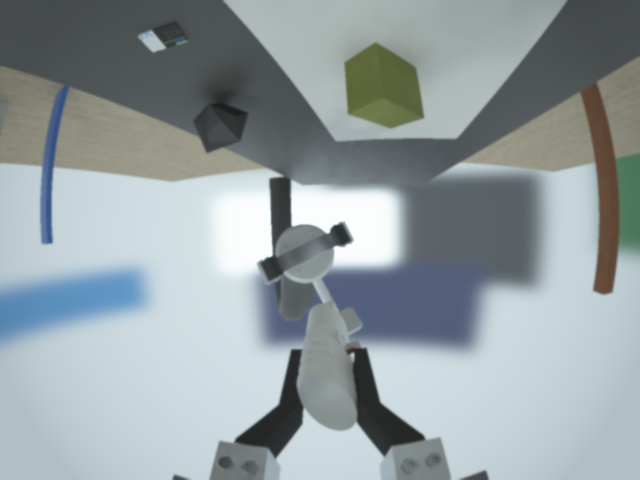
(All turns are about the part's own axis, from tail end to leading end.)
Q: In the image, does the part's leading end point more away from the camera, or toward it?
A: away
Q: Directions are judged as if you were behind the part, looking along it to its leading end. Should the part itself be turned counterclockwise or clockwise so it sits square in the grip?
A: clockwise
